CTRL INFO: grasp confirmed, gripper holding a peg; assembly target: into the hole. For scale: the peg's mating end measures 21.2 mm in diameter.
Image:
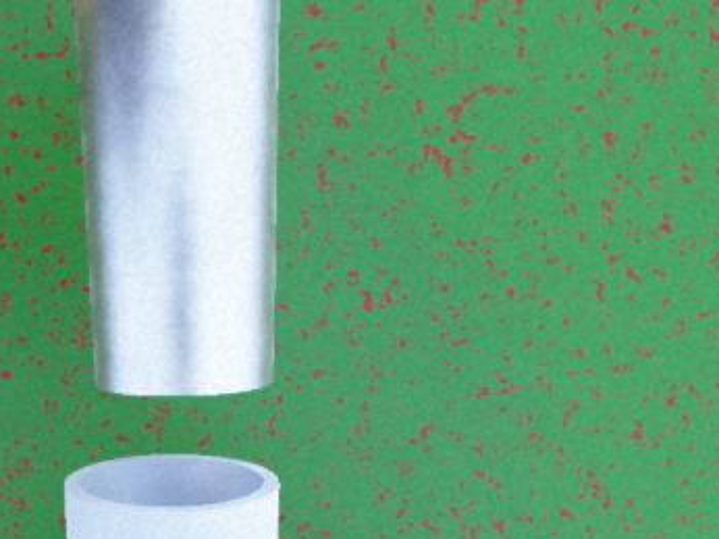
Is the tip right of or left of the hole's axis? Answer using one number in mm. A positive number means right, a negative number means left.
2

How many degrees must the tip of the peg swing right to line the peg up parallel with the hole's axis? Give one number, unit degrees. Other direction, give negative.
-1
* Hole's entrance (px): (171, 479)
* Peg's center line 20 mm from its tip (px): (180, 201)
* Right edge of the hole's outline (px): (263, 478)
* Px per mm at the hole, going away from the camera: 2.2
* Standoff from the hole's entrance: 12 mm
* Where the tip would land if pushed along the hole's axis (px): (184, 476)
